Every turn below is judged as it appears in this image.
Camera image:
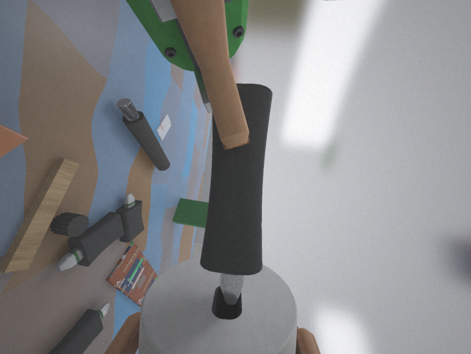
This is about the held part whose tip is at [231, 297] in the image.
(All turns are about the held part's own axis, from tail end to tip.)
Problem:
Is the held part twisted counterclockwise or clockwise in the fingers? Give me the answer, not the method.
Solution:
Clockwise

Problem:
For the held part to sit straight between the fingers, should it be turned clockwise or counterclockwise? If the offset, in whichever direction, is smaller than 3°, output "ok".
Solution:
Counterclockwise

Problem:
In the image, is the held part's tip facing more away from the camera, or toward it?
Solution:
Away
